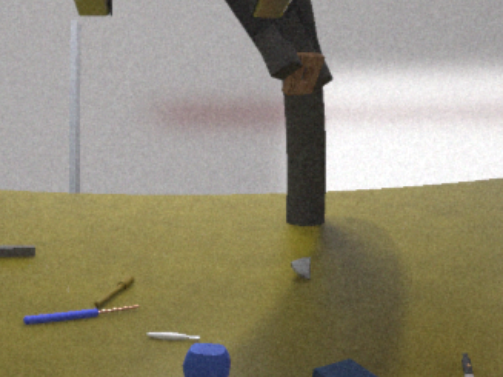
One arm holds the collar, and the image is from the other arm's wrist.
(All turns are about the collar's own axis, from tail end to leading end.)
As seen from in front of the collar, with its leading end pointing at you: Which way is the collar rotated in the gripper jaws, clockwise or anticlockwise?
Anticlockwise
